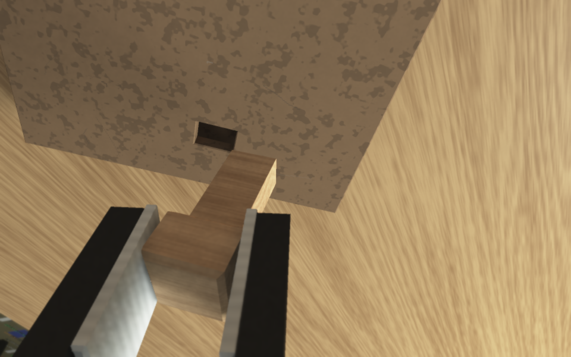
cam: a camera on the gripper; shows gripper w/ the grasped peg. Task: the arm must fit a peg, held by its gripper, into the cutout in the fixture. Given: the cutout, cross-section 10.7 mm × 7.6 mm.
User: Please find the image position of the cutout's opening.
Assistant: x=215, y=137
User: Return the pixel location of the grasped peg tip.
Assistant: x=254, y=166
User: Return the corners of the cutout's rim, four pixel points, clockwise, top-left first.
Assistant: x=196, y=121, x=236, y=131, x=232, y=152, x=194, y=143
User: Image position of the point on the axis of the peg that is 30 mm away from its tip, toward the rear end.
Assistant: x=196, y=270
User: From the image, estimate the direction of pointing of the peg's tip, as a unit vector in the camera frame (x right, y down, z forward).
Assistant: [0.28, -0.63, 0.72]
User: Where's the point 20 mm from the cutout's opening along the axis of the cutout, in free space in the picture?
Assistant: x=197, y=189
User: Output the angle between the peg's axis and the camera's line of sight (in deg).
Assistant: 44 deg
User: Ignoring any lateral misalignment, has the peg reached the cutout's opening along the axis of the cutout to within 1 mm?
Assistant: no
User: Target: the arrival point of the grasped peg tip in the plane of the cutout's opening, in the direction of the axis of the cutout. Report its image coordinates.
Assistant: x=263, y=123
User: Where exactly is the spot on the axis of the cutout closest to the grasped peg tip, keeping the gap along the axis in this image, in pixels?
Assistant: x=200, y=180
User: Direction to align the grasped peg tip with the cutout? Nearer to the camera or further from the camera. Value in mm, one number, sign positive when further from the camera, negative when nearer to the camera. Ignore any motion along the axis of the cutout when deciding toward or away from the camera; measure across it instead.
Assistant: 9.0
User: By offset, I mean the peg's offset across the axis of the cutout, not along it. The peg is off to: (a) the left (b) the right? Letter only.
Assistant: b
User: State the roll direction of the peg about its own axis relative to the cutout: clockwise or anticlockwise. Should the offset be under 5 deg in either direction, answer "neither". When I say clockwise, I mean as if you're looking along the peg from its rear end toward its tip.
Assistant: anticlockwise
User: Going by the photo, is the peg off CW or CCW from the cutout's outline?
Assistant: It's off 13° CCW.
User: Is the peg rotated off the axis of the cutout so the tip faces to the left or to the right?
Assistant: right
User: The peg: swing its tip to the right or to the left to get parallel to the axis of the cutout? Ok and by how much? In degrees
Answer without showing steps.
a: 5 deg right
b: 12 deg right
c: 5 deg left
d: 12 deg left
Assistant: d
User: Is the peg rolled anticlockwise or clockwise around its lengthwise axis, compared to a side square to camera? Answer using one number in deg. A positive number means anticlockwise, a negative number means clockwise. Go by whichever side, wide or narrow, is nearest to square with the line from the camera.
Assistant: 23
